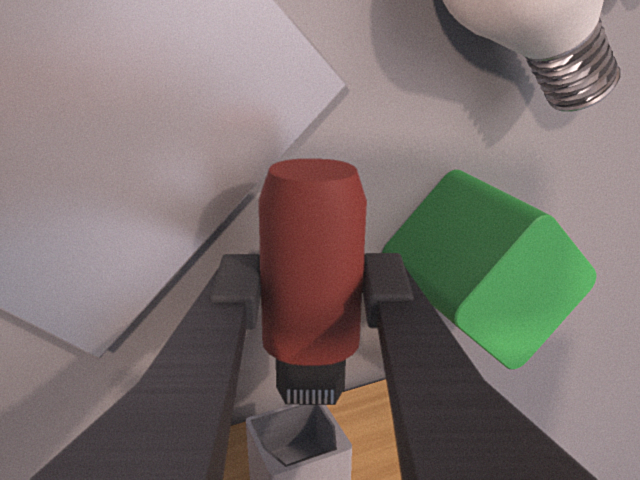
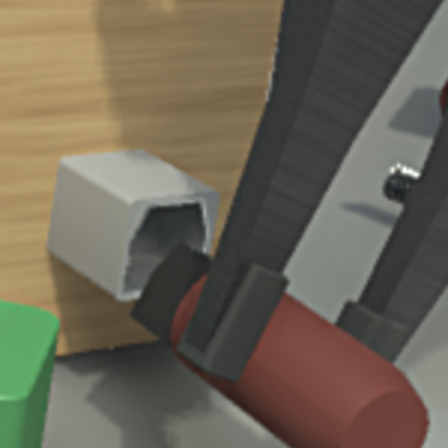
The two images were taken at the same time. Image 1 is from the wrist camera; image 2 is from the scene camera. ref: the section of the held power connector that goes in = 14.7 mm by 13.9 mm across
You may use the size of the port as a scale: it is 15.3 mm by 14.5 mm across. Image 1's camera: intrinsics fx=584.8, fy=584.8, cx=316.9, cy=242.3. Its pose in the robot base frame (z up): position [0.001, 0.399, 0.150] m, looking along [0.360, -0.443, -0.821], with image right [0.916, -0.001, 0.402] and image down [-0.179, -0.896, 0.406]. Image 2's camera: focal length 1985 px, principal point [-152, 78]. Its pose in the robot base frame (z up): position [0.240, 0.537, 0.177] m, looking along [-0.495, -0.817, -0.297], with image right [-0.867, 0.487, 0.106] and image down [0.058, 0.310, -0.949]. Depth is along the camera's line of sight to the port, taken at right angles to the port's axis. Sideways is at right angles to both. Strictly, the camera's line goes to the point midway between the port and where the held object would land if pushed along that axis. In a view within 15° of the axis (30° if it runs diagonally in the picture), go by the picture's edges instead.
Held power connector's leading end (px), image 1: [310, 384]
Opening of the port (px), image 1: [297, 432]
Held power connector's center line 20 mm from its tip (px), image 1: [311, 303]
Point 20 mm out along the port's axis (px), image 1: [295, 357]
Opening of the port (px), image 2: [168, 245]
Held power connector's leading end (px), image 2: [180, 288]
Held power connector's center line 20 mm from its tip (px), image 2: [258, 346]
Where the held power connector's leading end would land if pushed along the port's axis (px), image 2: [144, 265]
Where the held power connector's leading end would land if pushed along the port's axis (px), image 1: [310, 417]
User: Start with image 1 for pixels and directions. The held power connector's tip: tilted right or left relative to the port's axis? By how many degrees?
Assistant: Left, 1 deg
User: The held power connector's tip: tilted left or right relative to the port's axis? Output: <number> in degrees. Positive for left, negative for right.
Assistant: 1
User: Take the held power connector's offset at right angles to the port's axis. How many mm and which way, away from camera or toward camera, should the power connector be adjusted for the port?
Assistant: 4.5 mm toward the camera.
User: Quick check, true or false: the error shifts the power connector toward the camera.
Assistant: False
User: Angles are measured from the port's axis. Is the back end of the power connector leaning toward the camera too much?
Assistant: No
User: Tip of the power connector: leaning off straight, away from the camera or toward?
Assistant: Toward
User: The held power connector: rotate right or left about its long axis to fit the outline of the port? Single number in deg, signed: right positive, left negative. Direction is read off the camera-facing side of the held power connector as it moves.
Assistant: 23
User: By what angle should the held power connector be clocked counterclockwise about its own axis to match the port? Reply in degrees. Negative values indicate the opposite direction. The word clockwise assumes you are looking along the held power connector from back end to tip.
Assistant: 23
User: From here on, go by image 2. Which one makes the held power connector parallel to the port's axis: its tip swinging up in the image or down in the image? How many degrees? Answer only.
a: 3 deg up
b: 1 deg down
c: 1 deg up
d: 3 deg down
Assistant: d
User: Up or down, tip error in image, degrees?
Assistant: Up 3°
